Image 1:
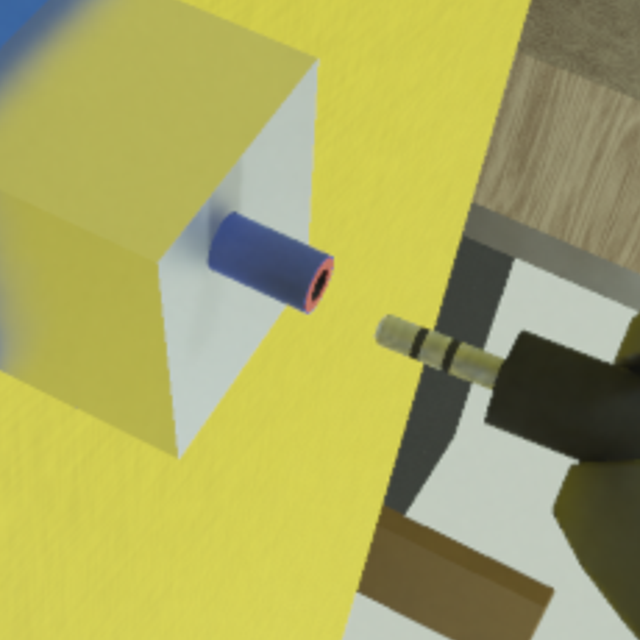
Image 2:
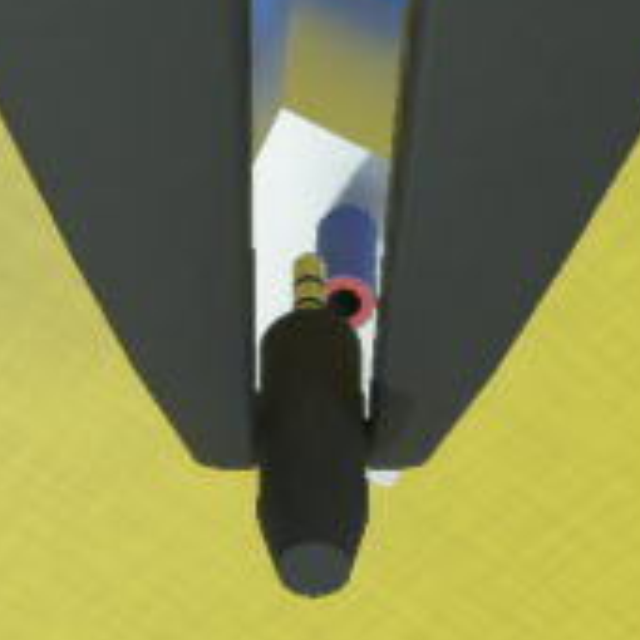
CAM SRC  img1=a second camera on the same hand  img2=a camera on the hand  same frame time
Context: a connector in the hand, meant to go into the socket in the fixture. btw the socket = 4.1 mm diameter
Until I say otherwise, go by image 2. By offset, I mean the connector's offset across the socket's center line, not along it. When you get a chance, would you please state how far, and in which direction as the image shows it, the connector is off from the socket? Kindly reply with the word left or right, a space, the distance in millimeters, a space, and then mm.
left 4.1 mm
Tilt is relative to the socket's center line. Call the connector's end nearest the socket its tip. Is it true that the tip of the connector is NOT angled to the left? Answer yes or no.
no
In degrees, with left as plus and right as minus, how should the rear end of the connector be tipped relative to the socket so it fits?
+3°
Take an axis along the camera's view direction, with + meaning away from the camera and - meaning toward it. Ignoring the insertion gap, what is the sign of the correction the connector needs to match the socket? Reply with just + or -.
+
